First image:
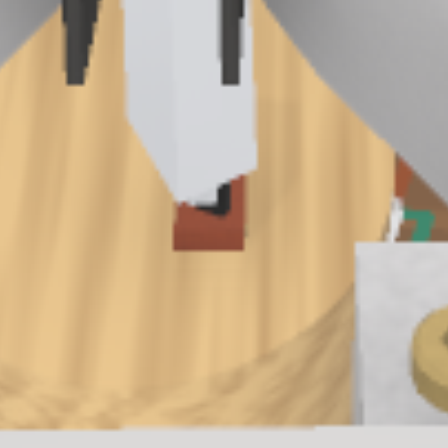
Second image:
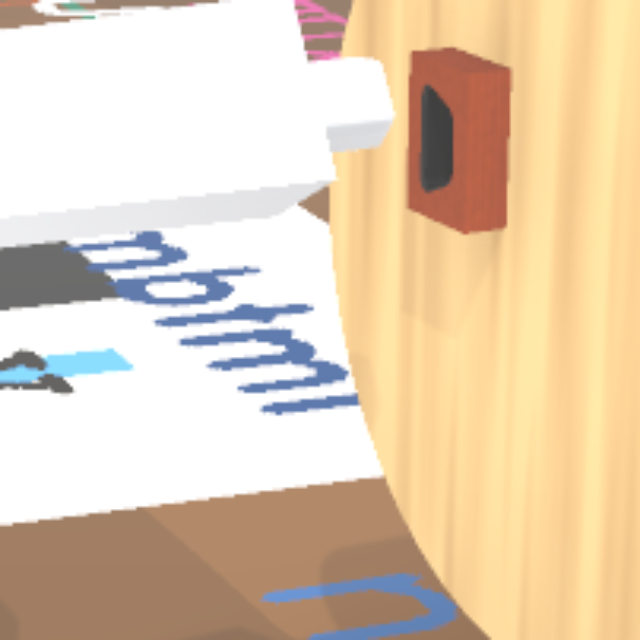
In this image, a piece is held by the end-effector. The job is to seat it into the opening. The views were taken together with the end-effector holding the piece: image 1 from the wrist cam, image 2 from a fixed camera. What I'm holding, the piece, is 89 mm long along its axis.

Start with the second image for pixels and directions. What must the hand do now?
Turn the piece 29.2° clockwise, as seen from its tail end. Shift the piece 3.3 mm toward the bottom of the picture and 2.7 mm away from the viewer. Then slide it straight in.
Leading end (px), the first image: (192, 186)
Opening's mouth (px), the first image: (211, 188)
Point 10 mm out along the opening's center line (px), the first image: (212, 125)
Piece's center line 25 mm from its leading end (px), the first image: (186, 16)
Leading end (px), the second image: (378, 95)
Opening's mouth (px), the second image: (436, 142)
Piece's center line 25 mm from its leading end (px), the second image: (16, 139)
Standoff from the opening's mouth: 5.5 mm
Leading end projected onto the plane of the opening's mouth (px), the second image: (452, 87)
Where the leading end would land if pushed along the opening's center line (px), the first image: (192, 220)
